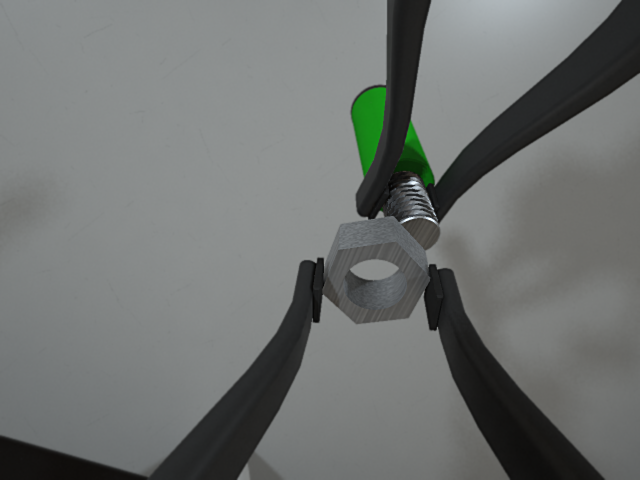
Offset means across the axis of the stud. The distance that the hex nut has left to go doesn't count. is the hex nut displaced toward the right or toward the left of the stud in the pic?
toward the left
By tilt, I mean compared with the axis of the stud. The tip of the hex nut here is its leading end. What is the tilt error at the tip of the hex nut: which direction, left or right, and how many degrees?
Right, 4.0°
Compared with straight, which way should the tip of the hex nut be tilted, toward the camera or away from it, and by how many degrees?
Toward the camera, 10.9°
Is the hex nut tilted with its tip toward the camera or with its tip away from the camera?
It's tilted 10.9° with its tip away from the camera.
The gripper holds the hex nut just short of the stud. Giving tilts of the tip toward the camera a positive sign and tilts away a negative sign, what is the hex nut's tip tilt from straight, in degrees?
-10.9°
